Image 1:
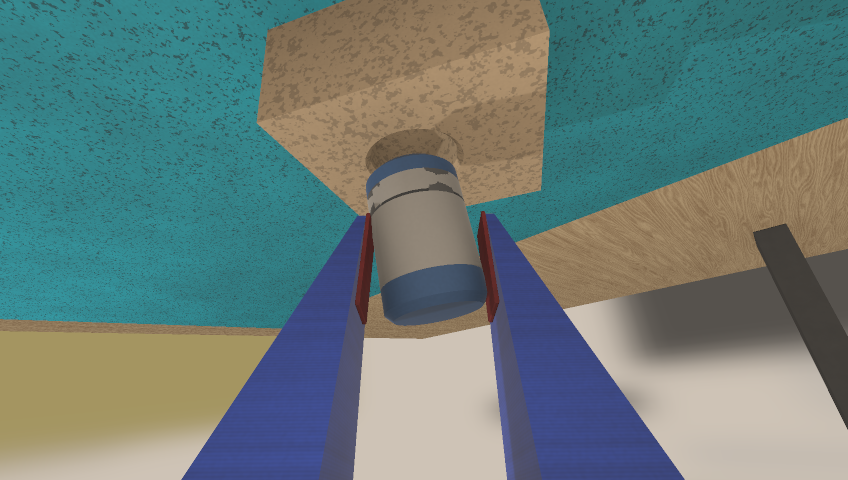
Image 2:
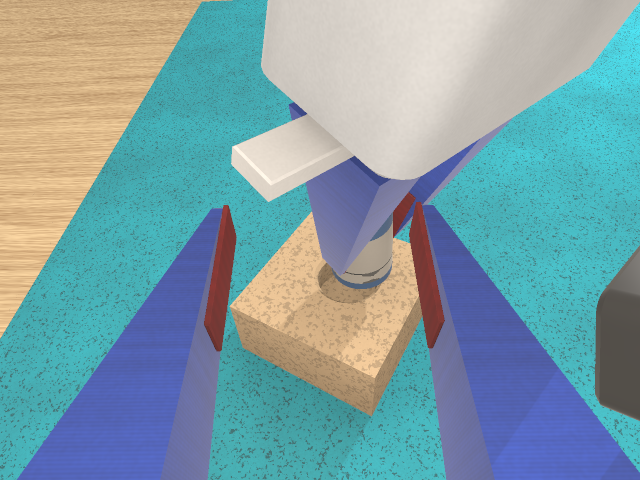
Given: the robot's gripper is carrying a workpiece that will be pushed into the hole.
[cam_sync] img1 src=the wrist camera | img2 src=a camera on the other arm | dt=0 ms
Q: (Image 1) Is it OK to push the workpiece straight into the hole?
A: No. Swing the workpiece's tail end 6° to the left, pivoting on its leading end. Move the workpiece 1.9 mm to the right and 6.6 mm away from the viewer. Then slide it straight in.
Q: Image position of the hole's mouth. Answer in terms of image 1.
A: [415, 162]
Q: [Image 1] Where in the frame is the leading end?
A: [410, 178]
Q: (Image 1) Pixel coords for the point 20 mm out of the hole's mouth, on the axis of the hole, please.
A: [420, 216]
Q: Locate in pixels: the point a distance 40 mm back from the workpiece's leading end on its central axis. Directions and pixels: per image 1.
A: [437, 309]
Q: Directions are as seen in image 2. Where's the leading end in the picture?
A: [361, 266]
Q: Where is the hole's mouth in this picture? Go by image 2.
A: [348, 275]
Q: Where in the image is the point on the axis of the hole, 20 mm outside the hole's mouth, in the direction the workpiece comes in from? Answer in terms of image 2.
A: [348, 246]
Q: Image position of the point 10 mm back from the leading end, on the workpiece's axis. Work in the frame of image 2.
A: [360, 252]
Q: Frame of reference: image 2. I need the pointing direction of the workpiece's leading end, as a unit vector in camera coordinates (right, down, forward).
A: [0.11, 0.64, 0.76]
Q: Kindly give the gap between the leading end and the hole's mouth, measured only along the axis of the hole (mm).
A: 10.2 mm
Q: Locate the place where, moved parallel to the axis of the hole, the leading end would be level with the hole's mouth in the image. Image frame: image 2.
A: [361, 280]
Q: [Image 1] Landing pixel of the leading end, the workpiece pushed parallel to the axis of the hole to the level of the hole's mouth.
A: [407, 150]
